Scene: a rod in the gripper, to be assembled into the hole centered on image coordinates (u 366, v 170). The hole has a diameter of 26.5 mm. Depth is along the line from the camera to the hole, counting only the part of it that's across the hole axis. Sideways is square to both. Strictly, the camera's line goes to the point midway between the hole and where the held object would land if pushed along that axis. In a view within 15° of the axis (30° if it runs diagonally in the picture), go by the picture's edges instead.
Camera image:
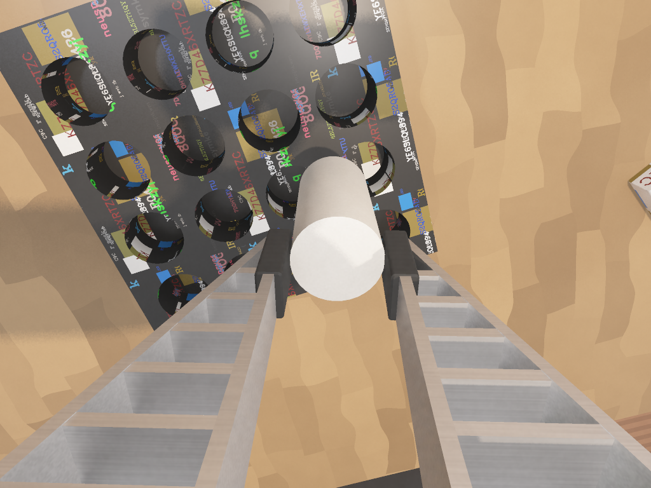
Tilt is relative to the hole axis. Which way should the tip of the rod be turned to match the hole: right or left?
Left
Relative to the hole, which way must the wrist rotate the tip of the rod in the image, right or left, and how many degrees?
Left, 5 degrees
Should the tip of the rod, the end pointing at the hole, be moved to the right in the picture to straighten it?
No
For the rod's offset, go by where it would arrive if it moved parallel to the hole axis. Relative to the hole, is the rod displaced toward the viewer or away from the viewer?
Toward the viewer
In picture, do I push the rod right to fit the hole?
Yes
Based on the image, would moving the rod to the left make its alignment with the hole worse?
Yes
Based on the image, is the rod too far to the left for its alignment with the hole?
Yes
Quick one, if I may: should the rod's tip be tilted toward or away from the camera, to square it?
Toward
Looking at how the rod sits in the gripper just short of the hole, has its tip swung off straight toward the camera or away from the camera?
Its tip has swung 3° away from the camera.
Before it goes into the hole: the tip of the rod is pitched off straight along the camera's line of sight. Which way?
Away from the lens
